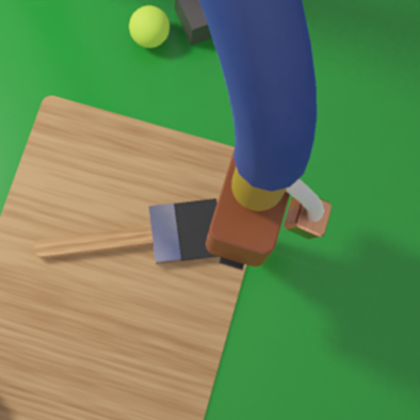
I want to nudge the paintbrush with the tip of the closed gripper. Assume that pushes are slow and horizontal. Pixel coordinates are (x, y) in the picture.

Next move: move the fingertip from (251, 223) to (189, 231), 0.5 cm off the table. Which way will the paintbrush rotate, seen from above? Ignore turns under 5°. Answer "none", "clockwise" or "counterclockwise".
none
